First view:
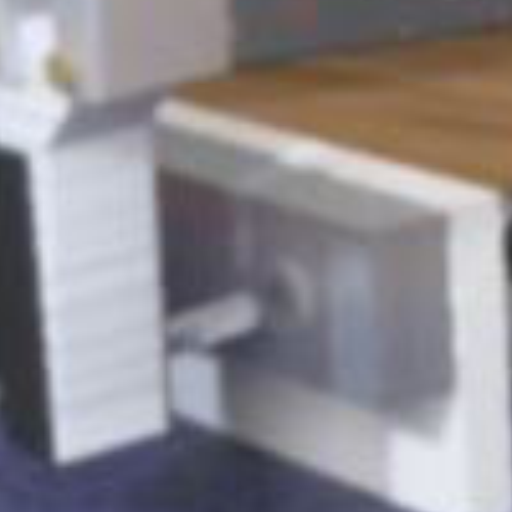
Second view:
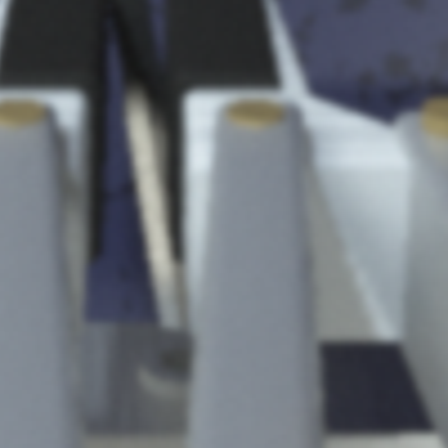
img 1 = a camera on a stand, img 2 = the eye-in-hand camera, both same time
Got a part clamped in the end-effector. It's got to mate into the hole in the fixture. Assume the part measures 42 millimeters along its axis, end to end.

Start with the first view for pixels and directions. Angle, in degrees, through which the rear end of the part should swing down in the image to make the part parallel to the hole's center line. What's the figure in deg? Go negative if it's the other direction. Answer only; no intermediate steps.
-3
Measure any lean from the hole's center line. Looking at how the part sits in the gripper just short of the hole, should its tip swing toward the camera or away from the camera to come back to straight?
Its tip should swing 8° toward the camera.
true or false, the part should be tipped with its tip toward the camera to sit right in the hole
true
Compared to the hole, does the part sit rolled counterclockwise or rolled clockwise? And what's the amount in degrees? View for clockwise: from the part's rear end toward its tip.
Can't tell exactly from this view: somewhere between 25° clockwise and 5° counterclockwise. I'd look again from closer, or from another side.
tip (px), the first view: (247, 311)
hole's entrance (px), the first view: (276, 298)
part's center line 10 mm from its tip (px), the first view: (186, 333)
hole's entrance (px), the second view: (181, 359)
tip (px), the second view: (181, 320)
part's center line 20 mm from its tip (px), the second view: (153, 147)
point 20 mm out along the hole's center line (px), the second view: (183, 186)
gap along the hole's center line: 4 mm
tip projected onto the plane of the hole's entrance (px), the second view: (181, 356)
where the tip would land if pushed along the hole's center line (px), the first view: (277, 303)
